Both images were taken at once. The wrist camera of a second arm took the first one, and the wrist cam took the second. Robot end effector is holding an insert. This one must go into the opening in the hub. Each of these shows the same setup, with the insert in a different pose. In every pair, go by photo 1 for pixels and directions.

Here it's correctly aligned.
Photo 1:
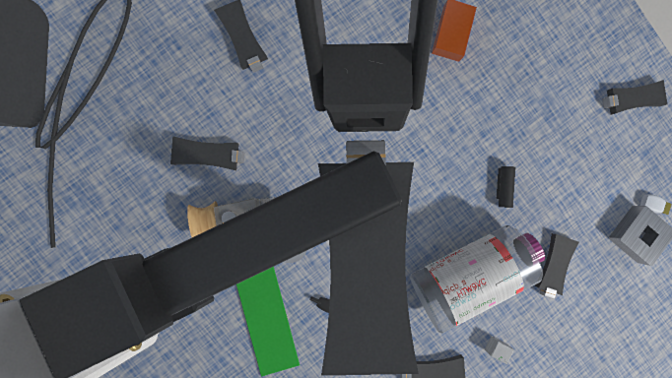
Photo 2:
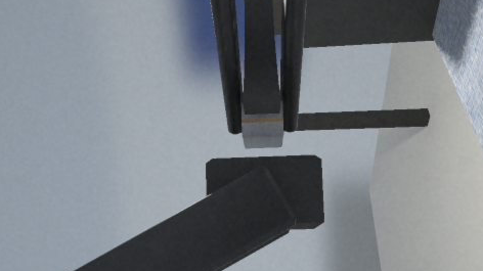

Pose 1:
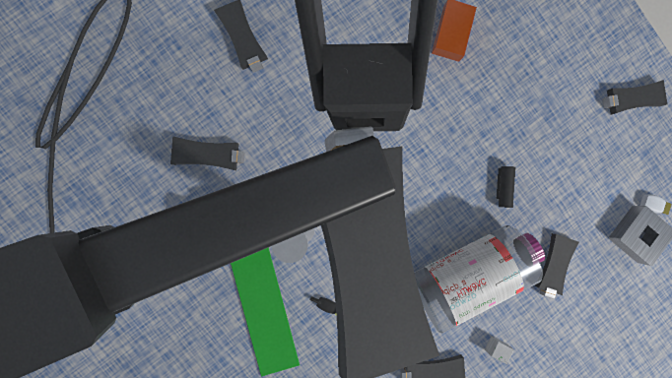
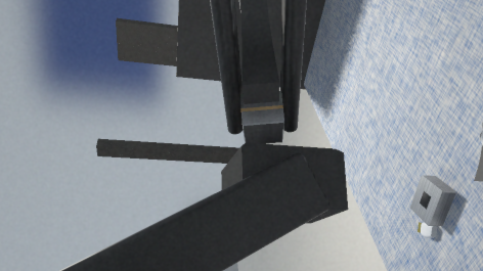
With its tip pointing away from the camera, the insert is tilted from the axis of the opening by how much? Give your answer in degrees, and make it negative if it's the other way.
-1
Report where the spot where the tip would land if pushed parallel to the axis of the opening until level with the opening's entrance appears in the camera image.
[347, 118]
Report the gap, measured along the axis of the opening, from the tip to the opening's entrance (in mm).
3.8

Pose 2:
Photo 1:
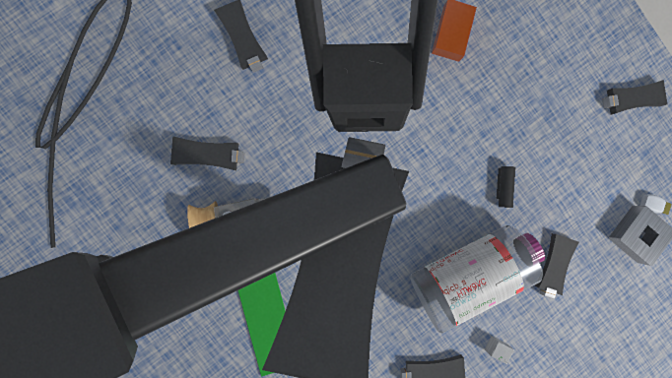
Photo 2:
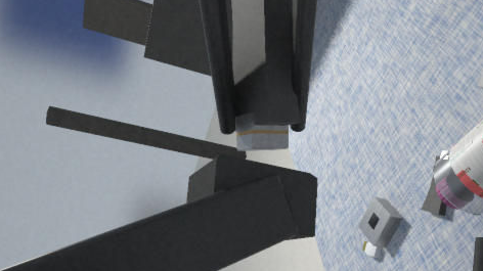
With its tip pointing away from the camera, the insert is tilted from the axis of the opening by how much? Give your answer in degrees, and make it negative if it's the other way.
12
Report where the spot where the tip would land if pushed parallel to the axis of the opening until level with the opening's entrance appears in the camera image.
[366, 124]
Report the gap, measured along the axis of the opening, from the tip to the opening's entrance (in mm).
6.3

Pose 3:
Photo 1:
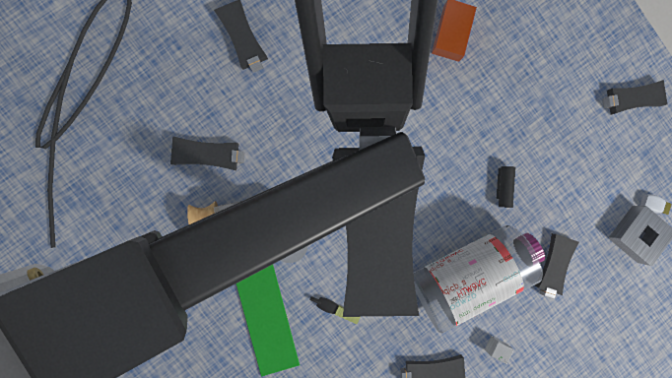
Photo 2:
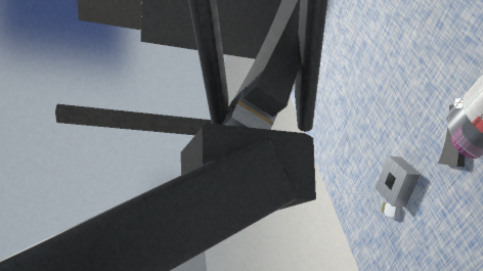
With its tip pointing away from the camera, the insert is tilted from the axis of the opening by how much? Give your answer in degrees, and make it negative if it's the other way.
-26
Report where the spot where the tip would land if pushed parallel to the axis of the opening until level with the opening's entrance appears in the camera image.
[377, 123]
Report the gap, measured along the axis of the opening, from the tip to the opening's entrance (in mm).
2.3

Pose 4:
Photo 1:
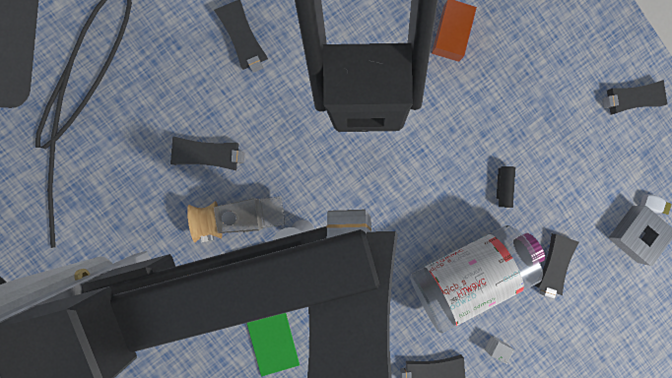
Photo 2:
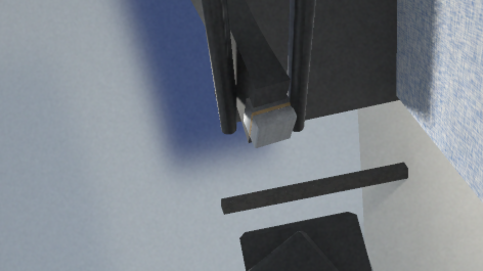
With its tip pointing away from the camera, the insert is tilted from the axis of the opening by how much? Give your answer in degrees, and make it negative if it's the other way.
9
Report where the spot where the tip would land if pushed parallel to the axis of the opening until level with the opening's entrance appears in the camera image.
[348, 123]
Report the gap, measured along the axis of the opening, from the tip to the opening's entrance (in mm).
24.3
